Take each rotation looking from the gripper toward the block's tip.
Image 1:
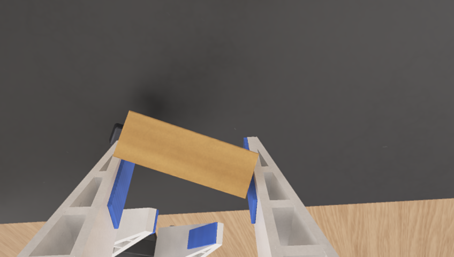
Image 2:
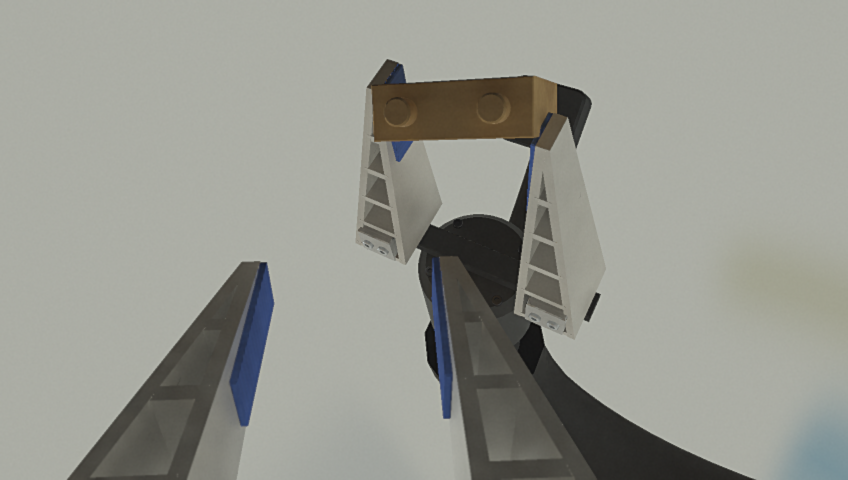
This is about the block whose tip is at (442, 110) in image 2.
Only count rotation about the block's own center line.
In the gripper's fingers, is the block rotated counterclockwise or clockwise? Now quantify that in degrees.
Clockwise, 20 deg
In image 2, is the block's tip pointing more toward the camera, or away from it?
Toward
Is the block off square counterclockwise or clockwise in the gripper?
Clockwise
